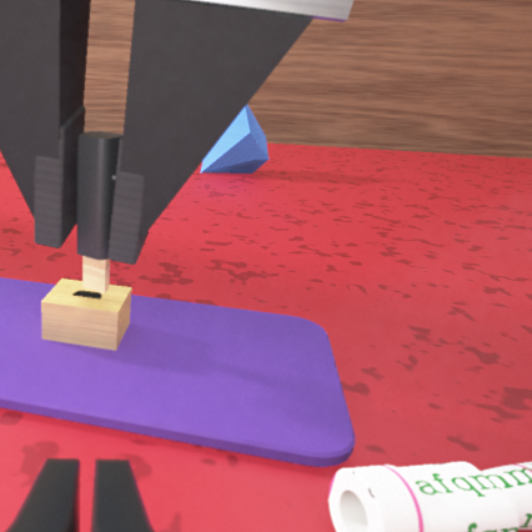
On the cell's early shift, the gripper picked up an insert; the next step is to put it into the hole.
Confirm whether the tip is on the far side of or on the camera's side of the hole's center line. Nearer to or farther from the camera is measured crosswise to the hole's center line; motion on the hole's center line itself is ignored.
camera's side
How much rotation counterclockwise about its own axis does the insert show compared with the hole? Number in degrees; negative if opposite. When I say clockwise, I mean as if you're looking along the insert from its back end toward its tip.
-21
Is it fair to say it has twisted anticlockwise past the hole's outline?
No
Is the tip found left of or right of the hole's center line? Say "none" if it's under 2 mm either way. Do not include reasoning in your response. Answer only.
right
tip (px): (97,288)
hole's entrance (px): (88,294)
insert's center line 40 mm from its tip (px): (100,139)
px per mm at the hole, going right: 3.5
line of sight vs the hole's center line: 66°
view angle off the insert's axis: 65°
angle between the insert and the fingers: 12°
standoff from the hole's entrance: 3 mm
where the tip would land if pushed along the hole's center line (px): (96,296)
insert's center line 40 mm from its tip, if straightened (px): (101,138)
